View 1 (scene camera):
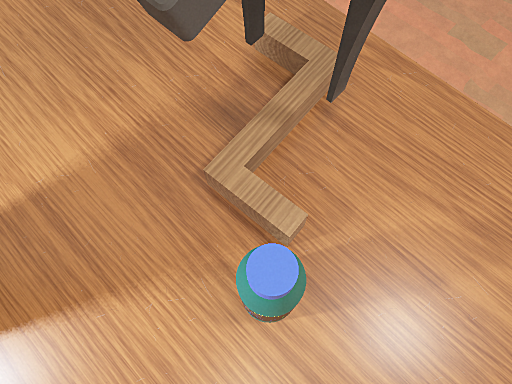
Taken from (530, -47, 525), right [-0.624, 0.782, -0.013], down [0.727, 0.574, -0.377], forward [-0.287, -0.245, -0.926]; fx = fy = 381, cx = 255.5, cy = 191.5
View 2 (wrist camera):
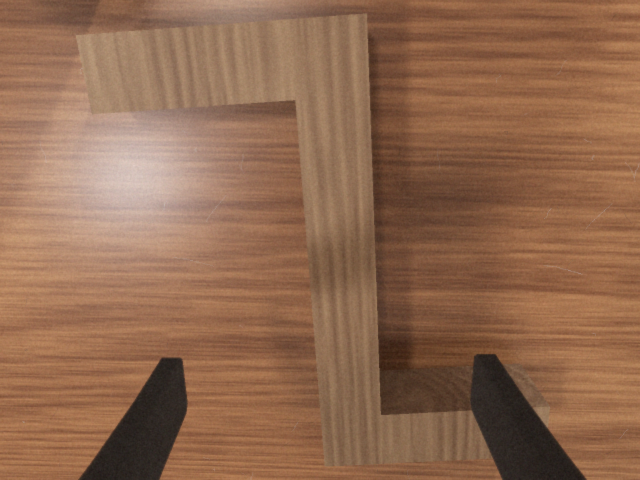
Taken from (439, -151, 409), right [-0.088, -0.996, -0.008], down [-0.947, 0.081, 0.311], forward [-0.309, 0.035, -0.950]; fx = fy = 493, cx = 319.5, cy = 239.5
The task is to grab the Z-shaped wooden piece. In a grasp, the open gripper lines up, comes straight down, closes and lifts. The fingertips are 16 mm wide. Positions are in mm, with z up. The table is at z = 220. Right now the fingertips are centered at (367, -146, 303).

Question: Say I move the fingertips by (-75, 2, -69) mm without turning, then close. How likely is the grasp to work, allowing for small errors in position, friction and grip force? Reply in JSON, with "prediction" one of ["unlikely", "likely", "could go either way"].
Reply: {"prediction": "unlikely"}

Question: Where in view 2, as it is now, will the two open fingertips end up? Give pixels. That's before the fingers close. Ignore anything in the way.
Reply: (254, 438) and (421, 437)

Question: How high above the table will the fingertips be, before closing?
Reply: 14 mm
